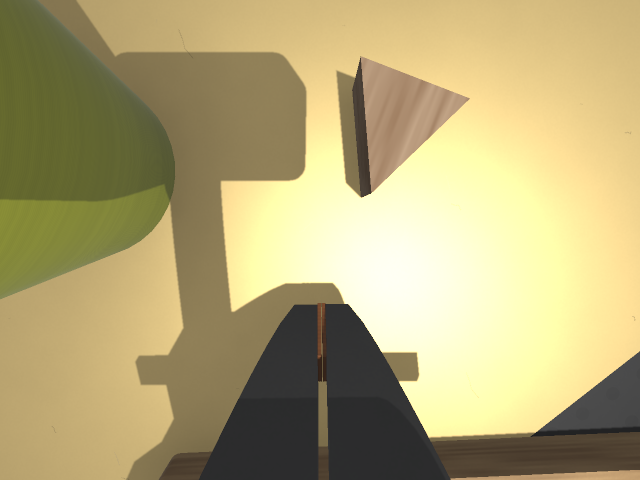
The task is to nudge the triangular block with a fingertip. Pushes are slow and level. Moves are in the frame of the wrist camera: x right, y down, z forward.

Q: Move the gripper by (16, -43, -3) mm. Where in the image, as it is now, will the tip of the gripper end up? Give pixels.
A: (373, 178)

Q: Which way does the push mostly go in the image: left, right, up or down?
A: up

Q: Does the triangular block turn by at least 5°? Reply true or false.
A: false

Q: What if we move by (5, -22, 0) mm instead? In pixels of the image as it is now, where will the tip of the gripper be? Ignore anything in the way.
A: (336, 246)
